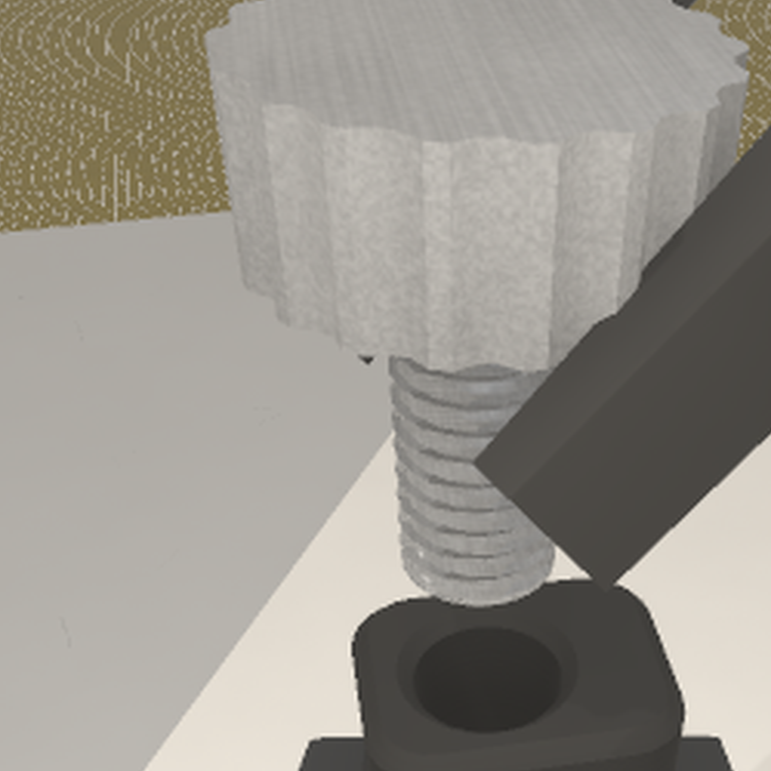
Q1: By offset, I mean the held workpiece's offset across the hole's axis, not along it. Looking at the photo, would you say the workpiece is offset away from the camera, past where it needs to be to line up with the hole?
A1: Yes
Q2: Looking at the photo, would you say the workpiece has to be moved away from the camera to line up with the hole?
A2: No
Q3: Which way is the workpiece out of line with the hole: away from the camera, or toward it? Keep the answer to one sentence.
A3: It is out of line away from the camera.
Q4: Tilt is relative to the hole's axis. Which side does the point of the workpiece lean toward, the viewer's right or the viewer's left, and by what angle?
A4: The viewer's left, 2°
